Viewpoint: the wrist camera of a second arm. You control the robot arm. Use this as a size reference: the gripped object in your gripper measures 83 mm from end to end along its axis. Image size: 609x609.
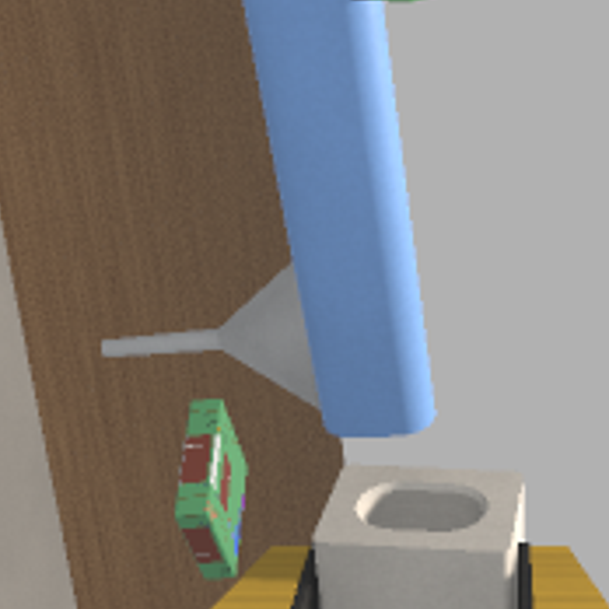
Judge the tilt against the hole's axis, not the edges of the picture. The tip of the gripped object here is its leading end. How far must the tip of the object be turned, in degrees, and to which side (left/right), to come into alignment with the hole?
4 degrees, left

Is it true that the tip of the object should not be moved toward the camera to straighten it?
No

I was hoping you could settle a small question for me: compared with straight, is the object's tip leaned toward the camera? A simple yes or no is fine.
No

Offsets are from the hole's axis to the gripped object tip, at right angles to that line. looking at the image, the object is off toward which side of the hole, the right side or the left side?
the left side

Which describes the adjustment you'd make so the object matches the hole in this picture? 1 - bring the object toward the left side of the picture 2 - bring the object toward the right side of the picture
2

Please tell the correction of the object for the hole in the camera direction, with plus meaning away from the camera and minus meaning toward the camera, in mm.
-9 mm

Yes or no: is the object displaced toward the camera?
No
